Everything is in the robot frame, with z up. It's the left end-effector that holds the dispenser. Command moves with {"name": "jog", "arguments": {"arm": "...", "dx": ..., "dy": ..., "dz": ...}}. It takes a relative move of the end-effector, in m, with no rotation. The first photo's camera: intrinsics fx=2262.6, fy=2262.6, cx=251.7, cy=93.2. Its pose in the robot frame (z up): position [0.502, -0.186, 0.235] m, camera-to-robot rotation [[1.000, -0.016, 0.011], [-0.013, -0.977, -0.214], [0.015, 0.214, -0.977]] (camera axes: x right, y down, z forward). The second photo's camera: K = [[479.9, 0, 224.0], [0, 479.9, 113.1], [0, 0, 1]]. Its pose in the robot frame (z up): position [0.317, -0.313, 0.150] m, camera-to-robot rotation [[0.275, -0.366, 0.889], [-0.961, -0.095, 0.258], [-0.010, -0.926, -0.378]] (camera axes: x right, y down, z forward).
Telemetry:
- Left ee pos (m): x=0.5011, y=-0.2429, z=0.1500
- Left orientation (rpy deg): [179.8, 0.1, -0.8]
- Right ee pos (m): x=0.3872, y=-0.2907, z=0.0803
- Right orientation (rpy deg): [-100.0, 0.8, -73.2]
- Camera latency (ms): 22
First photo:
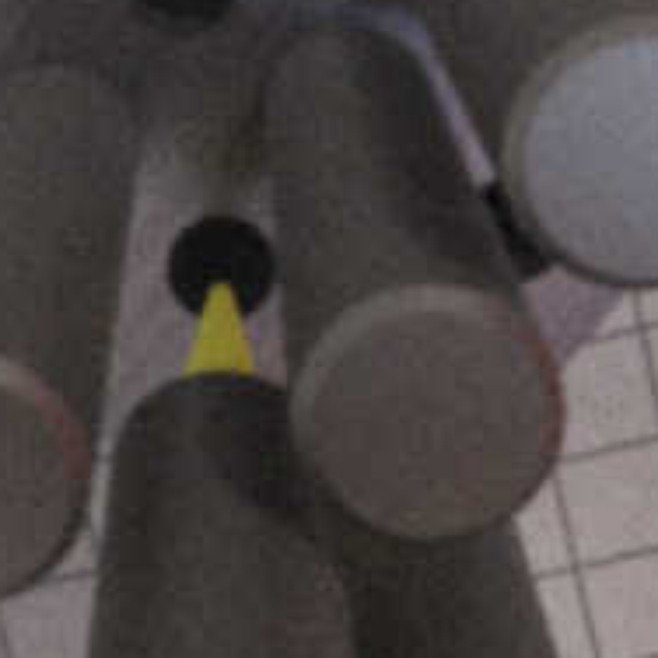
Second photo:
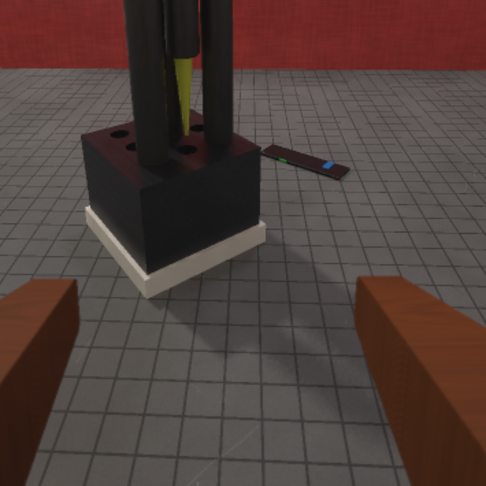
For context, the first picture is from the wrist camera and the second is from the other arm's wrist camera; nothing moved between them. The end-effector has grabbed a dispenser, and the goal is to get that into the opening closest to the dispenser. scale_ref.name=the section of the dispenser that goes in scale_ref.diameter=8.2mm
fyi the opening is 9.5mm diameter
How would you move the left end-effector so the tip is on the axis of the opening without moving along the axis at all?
{"name": "jog", "arguments": {"arm": "left", "dx": 0.0001, "dy": -0.0002, "dz": 0.0000}}

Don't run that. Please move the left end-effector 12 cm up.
{"name": "jog", "arguments": {"arm": "left", "dx": 0.0000, "dy": 0.0000, "dz": 0.1200}}
